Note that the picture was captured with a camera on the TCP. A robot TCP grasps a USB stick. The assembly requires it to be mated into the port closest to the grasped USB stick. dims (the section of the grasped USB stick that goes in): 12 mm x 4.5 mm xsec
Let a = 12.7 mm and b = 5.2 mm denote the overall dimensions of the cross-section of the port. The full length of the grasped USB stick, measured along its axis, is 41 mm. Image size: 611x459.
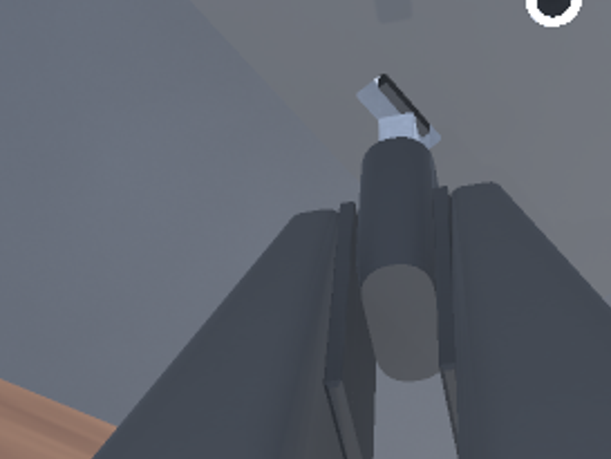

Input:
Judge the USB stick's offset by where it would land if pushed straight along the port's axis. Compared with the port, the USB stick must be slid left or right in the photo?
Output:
Left
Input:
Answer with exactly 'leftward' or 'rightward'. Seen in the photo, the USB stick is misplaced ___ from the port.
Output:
rightward
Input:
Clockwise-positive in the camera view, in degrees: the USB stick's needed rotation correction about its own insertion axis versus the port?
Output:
-29°
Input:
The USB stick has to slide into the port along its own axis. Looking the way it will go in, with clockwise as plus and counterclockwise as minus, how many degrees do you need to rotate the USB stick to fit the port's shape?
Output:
-29°
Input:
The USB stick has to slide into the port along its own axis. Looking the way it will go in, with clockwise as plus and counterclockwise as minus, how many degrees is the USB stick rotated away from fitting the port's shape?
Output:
+29°
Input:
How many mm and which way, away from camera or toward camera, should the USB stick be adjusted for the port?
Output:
1.3 mm toward the camera.
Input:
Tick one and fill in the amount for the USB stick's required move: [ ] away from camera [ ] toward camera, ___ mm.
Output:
Toward camera, 1.3 mm
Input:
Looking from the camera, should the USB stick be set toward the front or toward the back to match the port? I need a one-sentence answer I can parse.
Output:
It should be set toward the front.
